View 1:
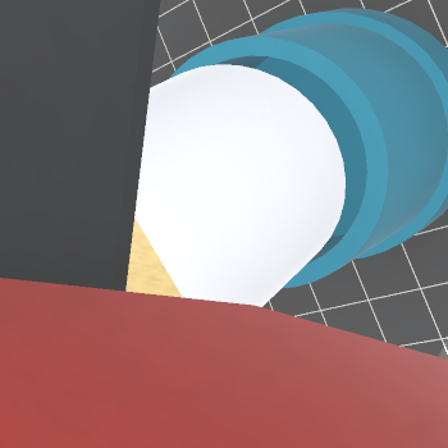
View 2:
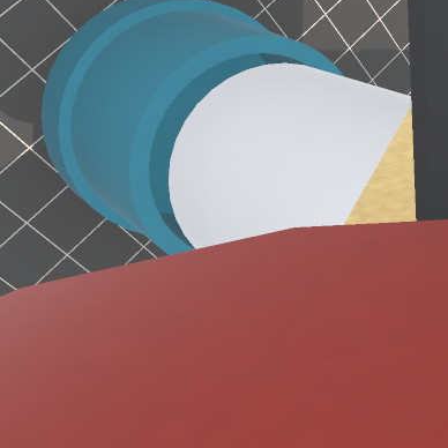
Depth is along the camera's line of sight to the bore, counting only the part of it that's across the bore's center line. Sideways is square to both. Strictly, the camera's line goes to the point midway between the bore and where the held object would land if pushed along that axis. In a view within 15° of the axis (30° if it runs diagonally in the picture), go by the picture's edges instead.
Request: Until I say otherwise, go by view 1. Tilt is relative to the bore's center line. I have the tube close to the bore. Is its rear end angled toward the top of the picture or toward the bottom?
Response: Bottom
